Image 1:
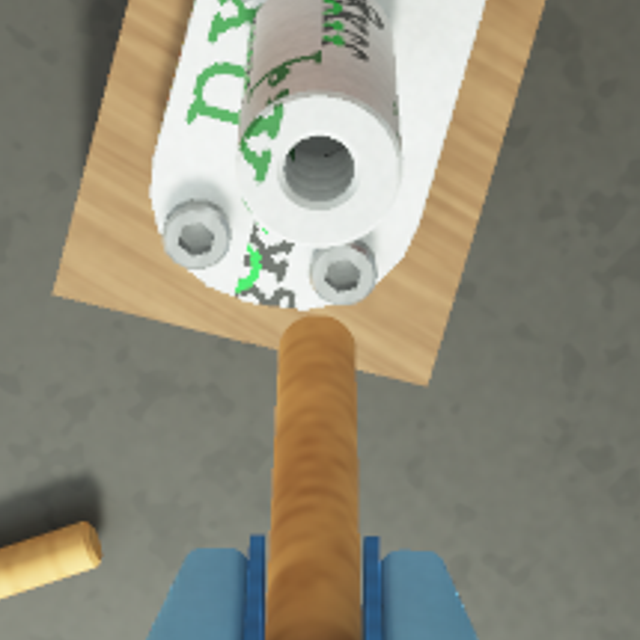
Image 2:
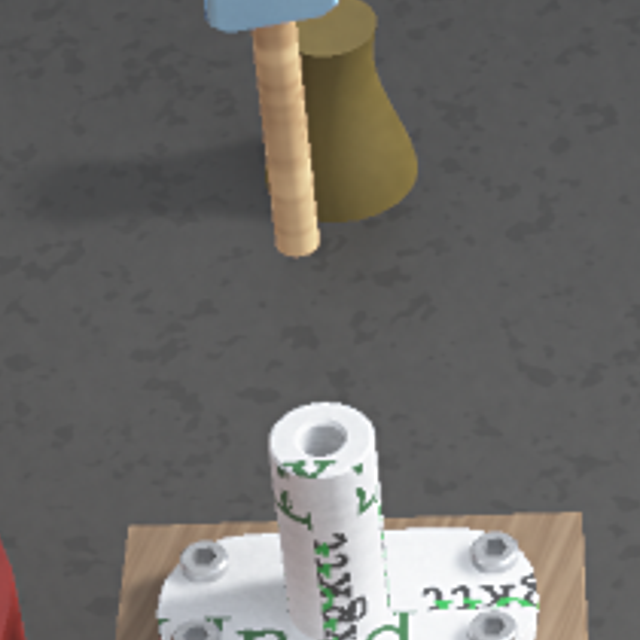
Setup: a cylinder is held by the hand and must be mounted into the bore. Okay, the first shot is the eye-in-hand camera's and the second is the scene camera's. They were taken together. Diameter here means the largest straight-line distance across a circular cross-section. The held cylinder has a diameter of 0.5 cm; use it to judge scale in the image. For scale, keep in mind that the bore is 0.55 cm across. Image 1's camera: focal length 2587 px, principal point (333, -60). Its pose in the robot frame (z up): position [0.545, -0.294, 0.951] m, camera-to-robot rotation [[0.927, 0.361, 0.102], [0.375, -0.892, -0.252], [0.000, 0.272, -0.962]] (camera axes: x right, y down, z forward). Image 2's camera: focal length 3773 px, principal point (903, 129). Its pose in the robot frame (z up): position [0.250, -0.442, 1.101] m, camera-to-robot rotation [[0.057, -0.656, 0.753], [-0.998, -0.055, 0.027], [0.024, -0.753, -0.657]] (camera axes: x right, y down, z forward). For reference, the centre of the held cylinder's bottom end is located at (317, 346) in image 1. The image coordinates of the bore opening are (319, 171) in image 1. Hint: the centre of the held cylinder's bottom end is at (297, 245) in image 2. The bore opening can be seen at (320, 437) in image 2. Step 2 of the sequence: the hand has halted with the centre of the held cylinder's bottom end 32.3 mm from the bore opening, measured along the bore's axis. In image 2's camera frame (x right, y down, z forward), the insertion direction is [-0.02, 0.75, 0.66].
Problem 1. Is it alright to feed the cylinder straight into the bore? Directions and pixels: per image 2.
Yes. It's lined up and straight, so slide it straight in.
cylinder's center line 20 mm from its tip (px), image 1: (315, 493)
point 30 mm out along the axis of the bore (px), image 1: (316, 334)
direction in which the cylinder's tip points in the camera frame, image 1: [0.00, -0.27, 0.96]
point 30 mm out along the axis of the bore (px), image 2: (301, 259)
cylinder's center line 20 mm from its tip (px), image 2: (283, 117)
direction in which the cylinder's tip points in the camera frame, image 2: [-0.02, 0.75, 0.66]
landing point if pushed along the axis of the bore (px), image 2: (319, 438)
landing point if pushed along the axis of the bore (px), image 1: (319, 168)
